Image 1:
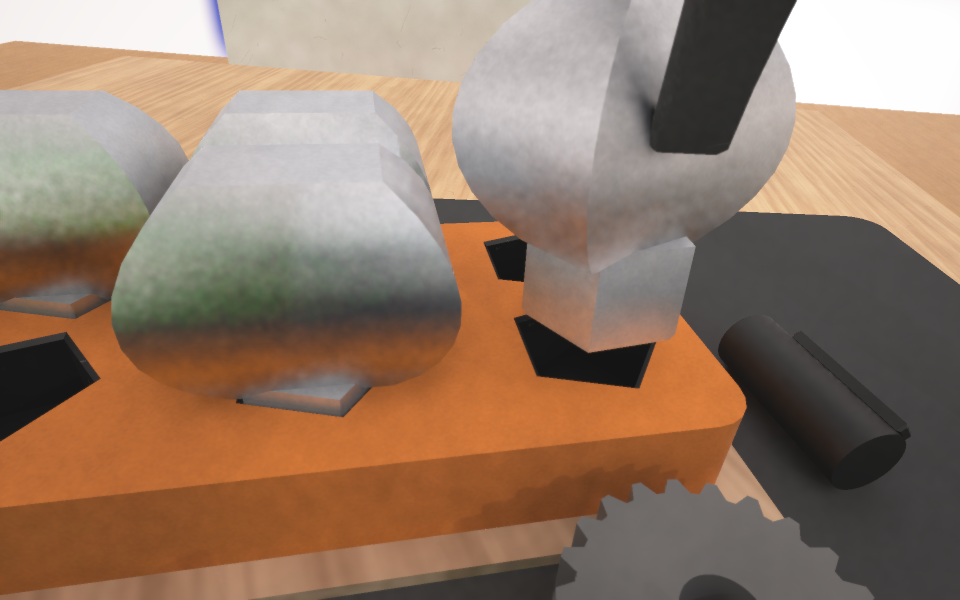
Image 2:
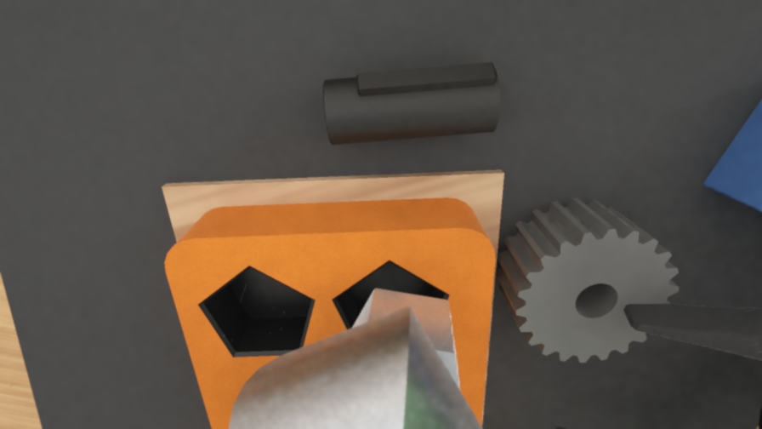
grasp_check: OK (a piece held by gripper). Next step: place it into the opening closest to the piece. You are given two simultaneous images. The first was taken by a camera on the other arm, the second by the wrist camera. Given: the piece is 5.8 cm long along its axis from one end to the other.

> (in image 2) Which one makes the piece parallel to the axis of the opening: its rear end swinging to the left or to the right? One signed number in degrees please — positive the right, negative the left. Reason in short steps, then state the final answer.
Tip at (403, 332)
20 mm back along its center line: (399, 392)
If it were straight, that would be at (409, 394)
The difference has a component of 9.5 px to the left
At about 4.61 px/mm, that's 9.5 / 4.61 = 2.1 mm
Its rear end leans asin(2.1 / 20) = 6° that way, so its tip points to the right
Final answer: 6
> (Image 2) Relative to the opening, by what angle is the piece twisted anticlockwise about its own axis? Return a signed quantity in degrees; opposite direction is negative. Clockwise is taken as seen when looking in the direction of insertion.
26
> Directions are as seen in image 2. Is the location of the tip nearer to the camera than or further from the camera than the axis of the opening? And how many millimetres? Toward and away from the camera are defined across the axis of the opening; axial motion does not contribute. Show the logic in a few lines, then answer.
Image 2: tip at (403, 332), opening at (391, 312)
Image 1: tip at (597, 315), opening at (586, 340)
Let g be the gap along the axis, d the offset away from image 2's camera, and s the offset to the right in image 2
s ≈ 3.0 mm
In image 2 it looks 5.1 mm out along the axis: 0.61 g + 0.79 d - 0.02 s = 5.1
In image 1 it looks 5.4 mm out along the axis: 0.81 g - 0.27 d - 0.52 s = 5.4
Solving: g = 8.6 mm, d = -0.1 mm
Final answer: Nearer, 0.1 mm
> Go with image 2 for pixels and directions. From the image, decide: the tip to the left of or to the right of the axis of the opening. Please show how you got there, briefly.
Tip at (403, 332), opening at (391, 312)
Gap along the axis ≈ 8.6 mm
Pushed straight in, it lands at (401, 311)
Its miss has a component of 10.6 px to the right
Scale that way ≈ 3.55 px/mm
Offset = 10.6 / 3.55 = 3.0 mm
Final answer: Right
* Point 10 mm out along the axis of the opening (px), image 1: (593, 302)
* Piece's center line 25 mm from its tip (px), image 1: (616, 197)
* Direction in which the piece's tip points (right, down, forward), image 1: [-0.04, 0.89, 0.46]
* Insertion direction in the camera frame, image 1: [-0.05, 0.83, 0.55]
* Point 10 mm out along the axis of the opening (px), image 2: (392, 337)
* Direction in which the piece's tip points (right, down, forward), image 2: [0.09, -0.39, 0.92]
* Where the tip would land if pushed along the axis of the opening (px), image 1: (591, 348)
